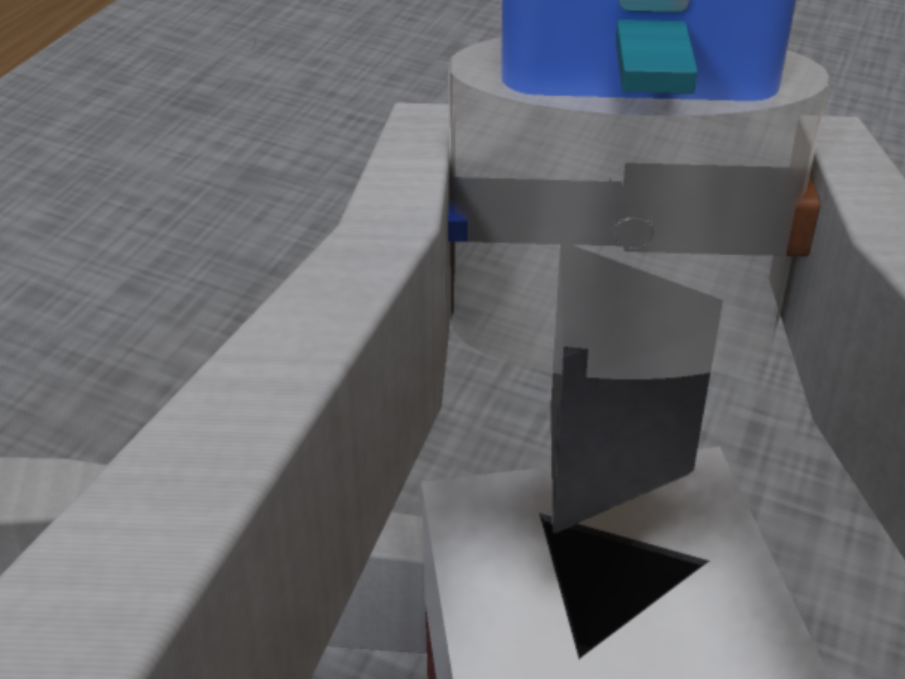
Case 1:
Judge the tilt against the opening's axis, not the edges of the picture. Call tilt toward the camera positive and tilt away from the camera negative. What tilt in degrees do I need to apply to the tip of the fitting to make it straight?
+3°

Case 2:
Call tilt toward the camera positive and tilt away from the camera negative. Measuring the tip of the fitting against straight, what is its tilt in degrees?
-3°

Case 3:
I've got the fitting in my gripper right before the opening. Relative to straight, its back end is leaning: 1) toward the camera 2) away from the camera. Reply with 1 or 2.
1

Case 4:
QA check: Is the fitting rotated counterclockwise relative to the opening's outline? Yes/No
No

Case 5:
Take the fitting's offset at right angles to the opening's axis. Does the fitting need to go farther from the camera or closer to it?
Closer to the camera, by 2 mm.

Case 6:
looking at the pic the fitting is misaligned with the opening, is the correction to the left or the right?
to the right

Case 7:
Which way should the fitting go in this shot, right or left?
It should go right.

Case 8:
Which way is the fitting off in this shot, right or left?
It's off to the left.
